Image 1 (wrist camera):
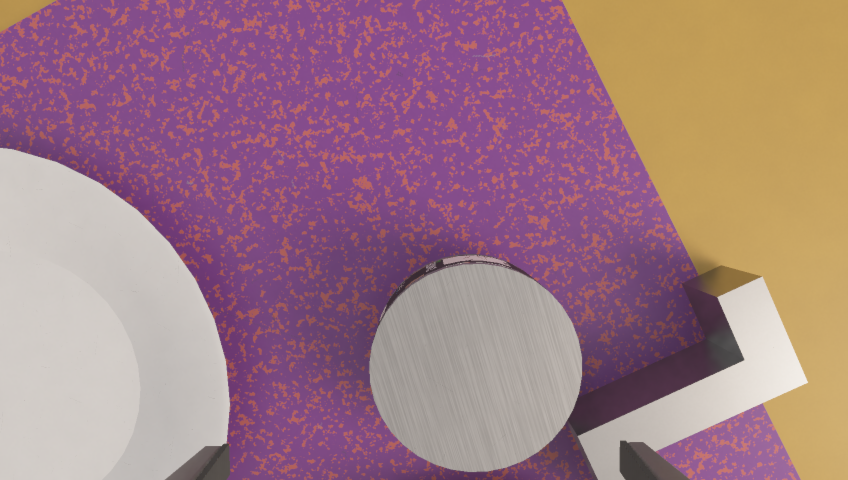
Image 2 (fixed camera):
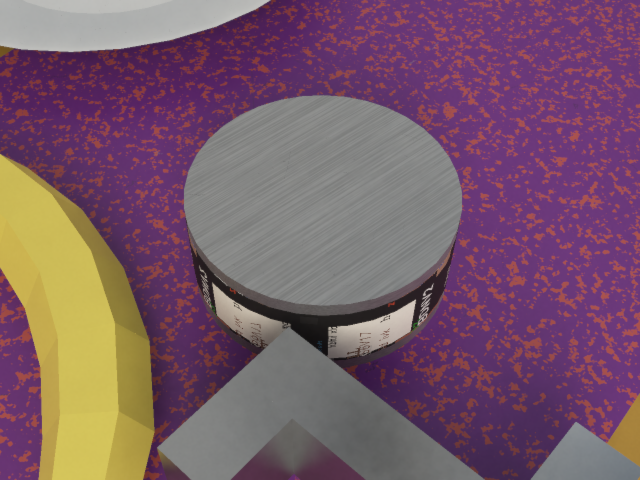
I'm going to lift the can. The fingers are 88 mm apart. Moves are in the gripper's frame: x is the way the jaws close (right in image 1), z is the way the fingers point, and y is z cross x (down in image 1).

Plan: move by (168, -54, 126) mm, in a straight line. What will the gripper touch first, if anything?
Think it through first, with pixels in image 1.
Path of the gripper's tip: (424, 457) to (822, 198)
Height above the table: 142 mm to 16 mm
Nothing is in the way.
Answer: Nothing
